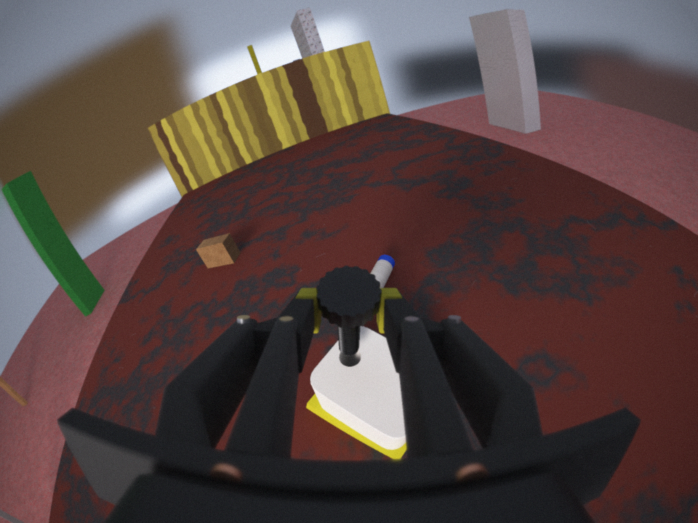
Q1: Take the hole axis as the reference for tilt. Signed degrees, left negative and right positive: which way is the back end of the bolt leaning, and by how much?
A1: +3.1°
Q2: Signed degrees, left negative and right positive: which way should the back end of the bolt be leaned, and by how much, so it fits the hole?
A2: -3.1°
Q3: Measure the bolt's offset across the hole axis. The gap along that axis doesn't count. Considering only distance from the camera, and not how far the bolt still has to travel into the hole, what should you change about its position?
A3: Move it closer to the camera
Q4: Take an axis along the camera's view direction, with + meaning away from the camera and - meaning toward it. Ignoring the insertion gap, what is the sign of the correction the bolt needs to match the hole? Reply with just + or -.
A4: -
